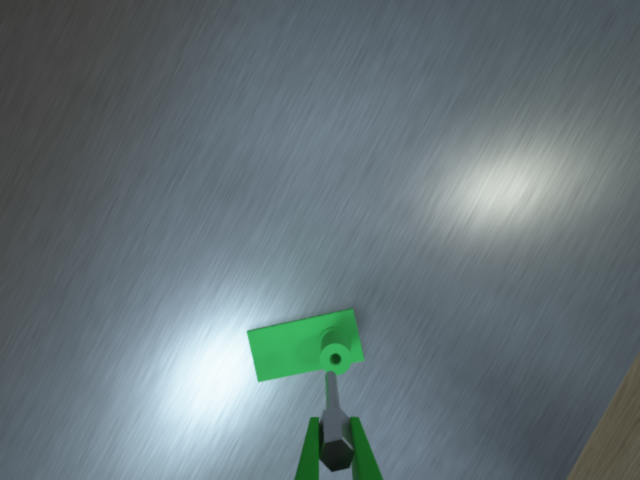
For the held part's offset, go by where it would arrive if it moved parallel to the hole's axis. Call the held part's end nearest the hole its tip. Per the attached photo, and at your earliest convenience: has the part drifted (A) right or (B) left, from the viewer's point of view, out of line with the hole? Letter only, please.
B
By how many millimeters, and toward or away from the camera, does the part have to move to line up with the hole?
2 mm away from the camera.
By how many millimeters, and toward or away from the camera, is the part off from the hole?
2 mm toward the camera.
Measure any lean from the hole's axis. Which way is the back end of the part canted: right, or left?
It's canted right.
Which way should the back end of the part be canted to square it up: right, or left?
It should be canted left.
